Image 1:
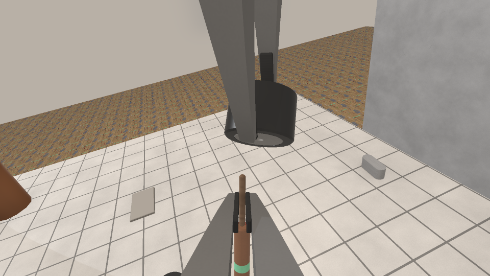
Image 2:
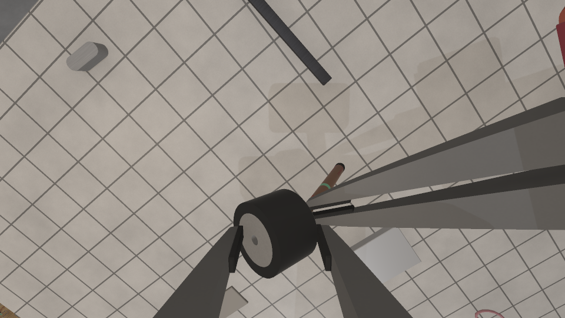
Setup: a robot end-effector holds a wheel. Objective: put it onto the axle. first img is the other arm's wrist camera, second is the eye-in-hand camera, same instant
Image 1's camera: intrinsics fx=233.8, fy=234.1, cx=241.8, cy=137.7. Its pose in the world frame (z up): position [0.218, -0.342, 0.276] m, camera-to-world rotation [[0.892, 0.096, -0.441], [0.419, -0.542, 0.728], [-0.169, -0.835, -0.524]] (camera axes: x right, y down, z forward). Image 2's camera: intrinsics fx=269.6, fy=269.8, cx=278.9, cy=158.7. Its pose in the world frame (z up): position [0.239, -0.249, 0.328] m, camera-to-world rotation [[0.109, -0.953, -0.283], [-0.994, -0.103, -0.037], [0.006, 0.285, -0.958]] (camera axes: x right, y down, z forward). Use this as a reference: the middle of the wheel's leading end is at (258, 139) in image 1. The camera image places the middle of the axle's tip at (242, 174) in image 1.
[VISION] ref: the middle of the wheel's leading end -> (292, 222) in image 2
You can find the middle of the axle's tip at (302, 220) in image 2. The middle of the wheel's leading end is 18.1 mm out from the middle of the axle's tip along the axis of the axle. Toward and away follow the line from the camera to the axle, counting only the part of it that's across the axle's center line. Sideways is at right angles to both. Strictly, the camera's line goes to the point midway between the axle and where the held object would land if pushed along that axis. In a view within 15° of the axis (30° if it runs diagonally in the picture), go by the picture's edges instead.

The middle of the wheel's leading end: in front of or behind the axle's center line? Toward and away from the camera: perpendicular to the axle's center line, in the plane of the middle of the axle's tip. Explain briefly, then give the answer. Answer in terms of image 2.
Image 2: leading end at (292, 222), axle at (302, 220)
Image 1: leading end at (258, 139), axle at (242, 174)
Let g be the gap along the axis, d the offset away from image 2's camera, and s the offset to the right in image 2
s ≈ -3.5 mm
In image 2 it looks 3.3 mm out along the axis: 0.52 g + 0.85 d + 0.02 s = 3.3
In image 1 it looks 15.8 mm out along the axis: 0.94 g + 0.27 d - 0.22 s = 15.8
Solving: g = 18.0 mm, d = -7.1 mm
=> In front
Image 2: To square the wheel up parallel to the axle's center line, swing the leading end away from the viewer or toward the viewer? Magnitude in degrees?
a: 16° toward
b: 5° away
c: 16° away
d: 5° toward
c
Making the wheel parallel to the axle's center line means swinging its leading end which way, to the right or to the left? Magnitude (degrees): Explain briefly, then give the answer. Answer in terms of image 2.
Leading end at (292, 222)
20 mm back along its center line: (256, 238)
If it were straight, that would be at (274, 244)
The difference has a component of 18.2 px to the left
At about 2.55 px/mm, that's 18.2 / 2.55 = 7.1 mm
Its rear end leans asin(7.1 / 20) = 21° that way, so its leading end points to the right
=> Left, 21°
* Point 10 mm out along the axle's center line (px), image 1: (242, 154)
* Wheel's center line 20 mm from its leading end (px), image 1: (263, 98)
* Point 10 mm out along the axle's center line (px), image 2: (296, 229)
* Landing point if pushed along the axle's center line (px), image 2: (304, 206)
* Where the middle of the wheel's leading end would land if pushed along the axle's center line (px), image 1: (257, 177)
